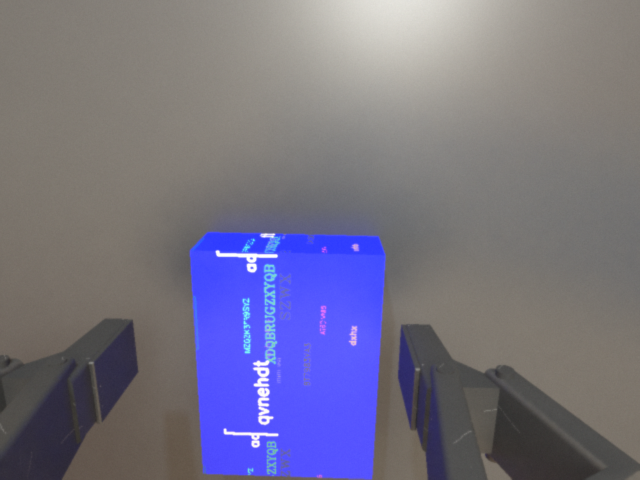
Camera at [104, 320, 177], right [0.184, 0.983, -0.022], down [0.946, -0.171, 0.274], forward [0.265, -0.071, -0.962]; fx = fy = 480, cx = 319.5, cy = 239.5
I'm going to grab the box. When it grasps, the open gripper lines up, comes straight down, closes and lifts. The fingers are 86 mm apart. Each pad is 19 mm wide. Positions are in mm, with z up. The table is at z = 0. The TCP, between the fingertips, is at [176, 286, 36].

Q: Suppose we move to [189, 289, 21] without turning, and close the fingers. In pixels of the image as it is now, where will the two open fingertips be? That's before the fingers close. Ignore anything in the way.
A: [172, 355] and [408, 360]

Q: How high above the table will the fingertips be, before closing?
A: 21 mm

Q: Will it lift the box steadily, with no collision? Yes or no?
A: Yes

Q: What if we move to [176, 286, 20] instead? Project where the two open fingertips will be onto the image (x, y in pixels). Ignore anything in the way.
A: [153, 324] and [393, 329]

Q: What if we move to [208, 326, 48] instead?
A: [271, 433] and [545, 439]
